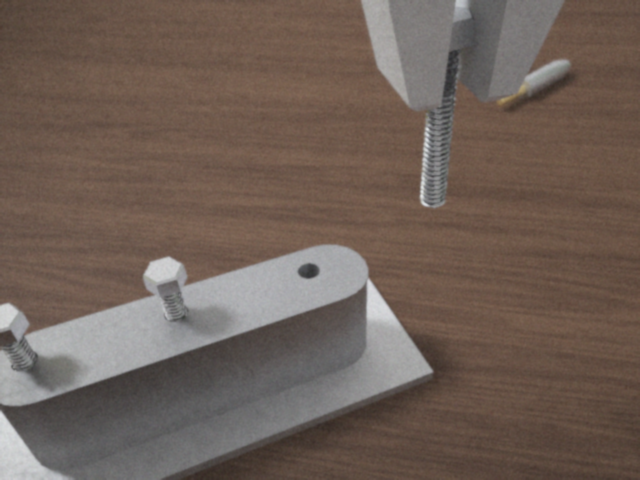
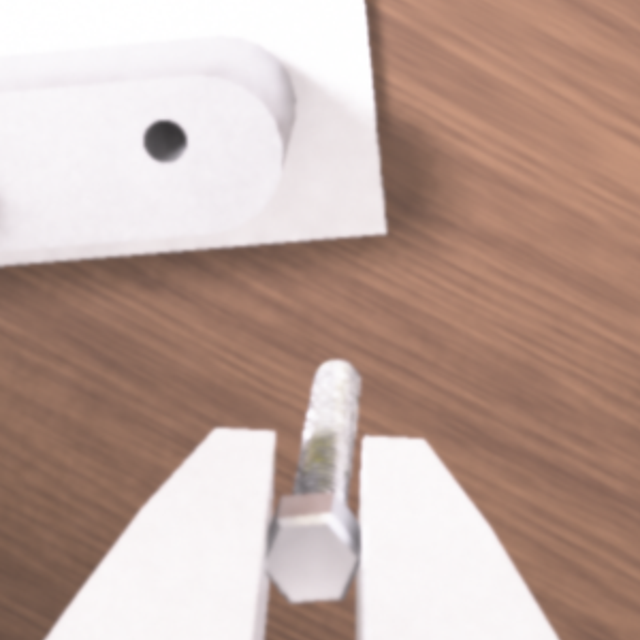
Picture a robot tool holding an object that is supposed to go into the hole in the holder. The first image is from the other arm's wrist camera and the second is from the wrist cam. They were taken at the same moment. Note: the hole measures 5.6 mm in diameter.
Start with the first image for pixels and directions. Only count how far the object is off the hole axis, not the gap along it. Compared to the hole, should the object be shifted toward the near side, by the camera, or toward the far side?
Toward the far side, 9.3 mm.

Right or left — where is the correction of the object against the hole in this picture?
Left
